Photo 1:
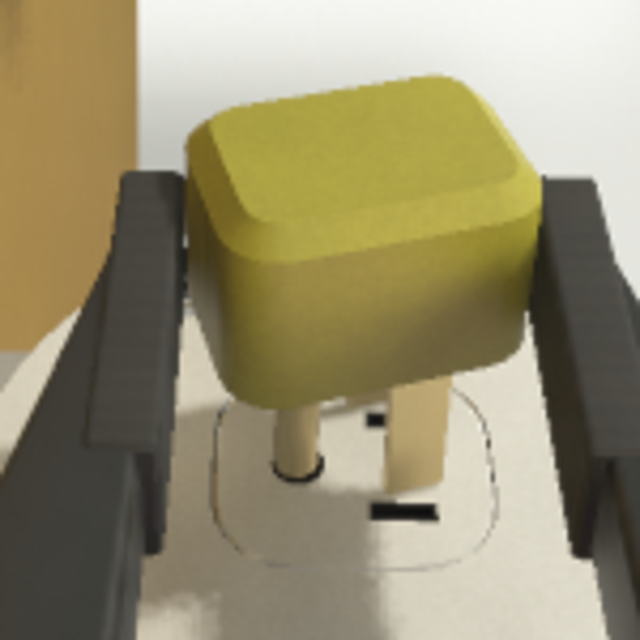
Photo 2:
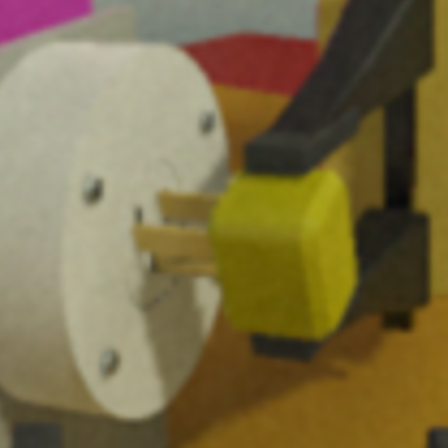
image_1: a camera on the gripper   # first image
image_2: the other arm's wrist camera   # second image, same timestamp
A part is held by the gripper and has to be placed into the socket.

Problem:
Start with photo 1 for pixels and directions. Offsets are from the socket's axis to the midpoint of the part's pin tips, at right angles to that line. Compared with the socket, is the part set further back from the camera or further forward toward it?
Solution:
Further back
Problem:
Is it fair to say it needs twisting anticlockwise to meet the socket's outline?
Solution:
No
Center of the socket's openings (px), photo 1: (352, 464)
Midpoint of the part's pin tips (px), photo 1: (347, 451)
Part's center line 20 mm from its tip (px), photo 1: (353, 314)
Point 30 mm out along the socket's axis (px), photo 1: (363, 251)
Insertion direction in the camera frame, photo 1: [-0.02, 0.85, 0.53]
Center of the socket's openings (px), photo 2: (154, 235)
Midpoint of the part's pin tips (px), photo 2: (151, 239)
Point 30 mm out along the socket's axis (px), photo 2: (284, 247)
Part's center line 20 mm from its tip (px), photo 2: (237, 247)
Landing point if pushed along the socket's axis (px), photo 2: (151, 239)
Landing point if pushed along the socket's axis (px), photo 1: (347, 452)
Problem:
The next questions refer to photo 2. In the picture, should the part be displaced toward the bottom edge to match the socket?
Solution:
No
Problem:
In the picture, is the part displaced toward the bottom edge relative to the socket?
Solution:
Yes
